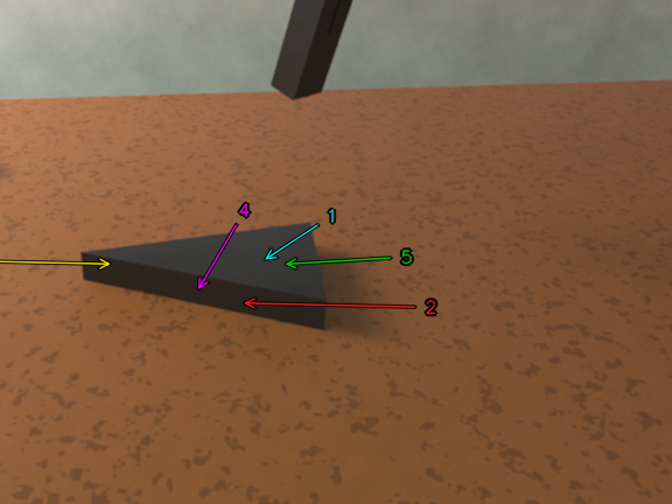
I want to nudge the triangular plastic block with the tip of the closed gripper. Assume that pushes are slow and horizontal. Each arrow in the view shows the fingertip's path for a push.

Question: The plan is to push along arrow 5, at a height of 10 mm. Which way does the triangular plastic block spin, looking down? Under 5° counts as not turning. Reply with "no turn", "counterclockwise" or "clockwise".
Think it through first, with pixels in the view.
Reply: The push goes from [390, 257] to [286, 264].
In the view, it goes mostly left.
The center of mass is at [238, 269].
The push's line passes through the center of mass.
Pushing left, through the center of mass, slides it with almost no turn.
Answer: no turn
